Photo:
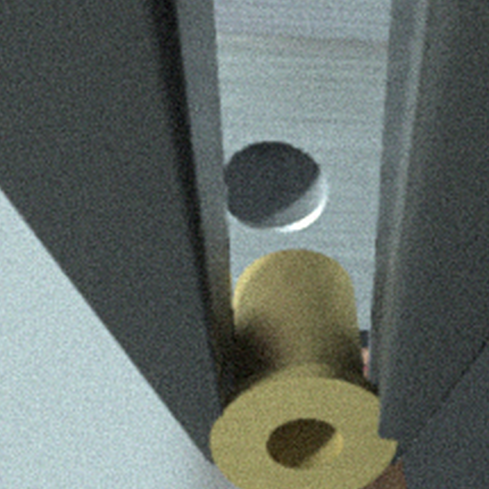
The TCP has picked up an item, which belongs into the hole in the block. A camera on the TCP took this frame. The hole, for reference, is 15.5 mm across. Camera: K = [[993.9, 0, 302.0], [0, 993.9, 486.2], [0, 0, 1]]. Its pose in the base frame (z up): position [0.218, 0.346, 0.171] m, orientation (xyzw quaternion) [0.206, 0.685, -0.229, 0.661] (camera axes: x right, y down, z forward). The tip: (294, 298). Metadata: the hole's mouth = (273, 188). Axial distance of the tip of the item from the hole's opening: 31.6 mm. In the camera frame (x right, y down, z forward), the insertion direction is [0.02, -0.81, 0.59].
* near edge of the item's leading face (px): (297, 248)
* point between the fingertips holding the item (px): (302, 419)
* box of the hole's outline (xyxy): [221, 143, 325, 229]
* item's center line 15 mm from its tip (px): (300, 383)
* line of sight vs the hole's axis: 38°
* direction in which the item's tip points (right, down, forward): [-0.05, -0.77, 0.64]
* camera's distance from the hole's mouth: 15.6 cm
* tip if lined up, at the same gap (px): (264, 341)
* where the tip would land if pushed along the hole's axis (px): (300, 144)
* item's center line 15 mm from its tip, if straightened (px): (290, 388)

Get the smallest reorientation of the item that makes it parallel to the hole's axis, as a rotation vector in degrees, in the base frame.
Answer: [4, 0, -4]

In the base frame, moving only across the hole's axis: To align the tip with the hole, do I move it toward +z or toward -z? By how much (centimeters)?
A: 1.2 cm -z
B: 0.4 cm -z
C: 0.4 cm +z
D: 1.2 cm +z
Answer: C

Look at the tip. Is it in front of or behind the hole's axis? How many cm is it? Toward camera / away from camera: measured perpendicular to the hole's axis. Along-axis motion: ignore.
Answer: in front, 0.8 cm

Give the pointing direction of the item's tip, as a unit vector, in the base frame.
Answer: [0.07, -1.00, 0.07]

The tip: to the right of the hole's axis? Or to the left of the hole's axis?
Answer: right

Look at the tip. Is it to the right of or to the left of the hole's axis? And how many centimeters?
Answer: right, 0.4 cm

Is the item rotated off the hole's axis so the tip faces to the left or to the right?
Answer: left

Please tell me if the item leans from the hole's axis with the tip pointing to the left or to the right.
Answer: left

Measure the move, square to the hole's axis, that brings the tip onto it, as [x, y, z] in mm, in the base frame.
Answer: [7.9, 0.0, 3.7]

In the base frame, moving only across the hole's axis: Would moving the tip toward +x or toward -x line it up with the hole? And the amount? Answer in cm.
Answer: +x, 0.8 cm

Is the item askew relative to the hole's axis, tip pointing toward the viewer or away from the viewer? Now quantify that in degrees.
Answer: away, 4°
